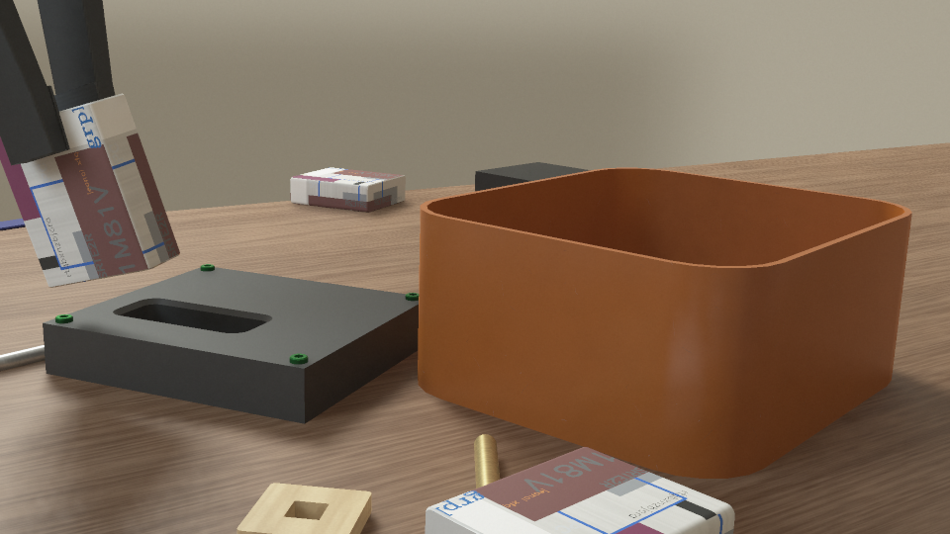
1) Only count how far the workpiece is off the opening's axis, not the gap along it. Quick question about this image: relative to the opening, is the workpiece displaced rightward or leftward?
It's displaced leftward.
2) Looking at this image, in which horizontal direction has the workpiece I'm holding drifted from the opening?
To the left.
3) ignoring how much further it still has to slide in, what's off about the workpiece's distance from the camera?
it's too close
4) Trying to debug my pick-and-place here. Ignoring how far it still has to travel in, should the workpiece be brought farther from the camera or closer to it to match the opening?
Farther
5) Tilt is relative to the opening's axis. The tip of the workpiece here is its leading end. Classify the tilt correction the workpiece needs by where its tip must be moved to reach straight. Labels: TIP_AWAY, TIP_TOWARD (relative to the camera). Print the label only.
TIP_AWAY
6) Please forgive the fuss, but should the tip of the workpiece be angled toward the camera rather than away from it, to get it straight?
No
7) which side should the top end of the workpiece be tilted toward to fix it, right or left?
right
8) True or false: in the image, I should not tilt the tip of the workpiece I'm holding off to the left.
False
